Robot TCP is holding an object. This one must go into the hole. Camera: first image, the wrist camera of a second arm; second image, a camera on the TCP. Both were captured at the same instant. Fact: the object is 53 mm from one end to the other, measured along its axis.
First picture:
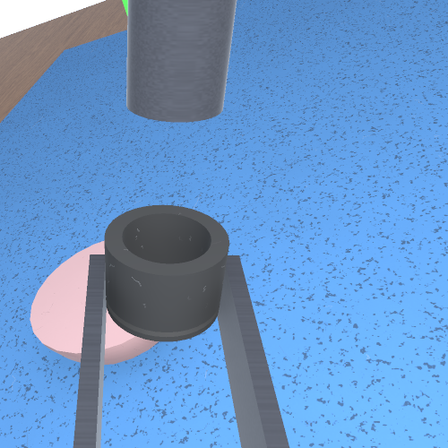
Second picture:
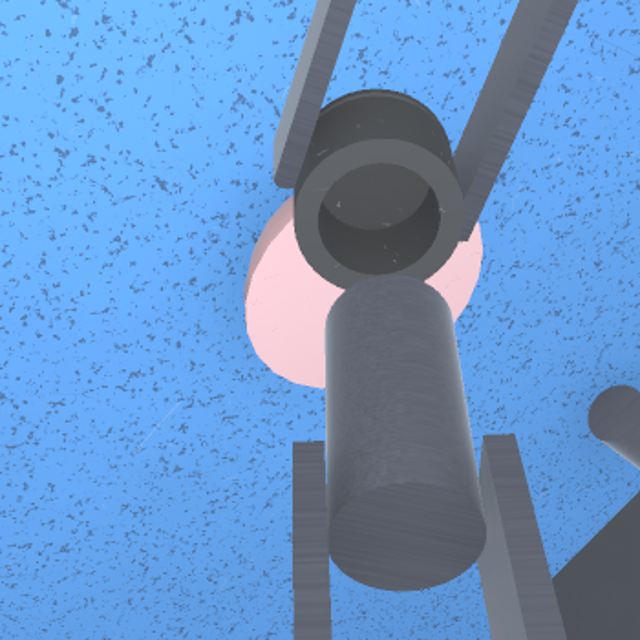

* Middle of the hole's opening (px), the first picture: (166,236)
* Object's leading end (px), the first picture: (174,105)
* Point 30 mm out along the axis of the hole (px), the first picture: (173,139)
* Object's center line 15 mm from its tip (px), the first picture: (179,40)
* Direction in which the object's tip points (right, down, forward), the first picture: [-0.01, 0.81, 0.58]
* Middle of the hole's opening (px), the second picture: (379,221)
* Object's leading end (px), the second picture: (388,330)
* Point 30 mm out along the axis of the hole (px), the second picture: (388,299)
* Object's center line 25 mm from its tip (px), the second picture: (396,418)
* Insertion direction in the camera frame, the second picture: [-0.02, -0.69, 0.72]
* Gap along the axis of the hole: 38.3 mm
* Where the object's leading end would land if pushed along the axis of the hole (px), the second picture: (377,227)
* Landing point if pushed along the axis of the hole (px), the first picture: (165,234)
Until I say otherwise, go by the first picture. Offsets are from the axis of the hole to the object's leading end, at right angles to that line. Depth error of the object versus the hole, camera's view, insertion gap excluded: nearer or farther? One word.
farther
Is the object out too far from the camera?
Yes
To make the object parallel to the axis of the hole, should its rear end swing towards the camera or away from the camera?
Towards
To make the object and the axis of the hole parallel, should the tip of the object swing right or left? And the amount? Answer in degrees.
0°
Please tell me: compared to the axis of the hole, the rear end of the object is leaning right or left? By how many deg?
0°
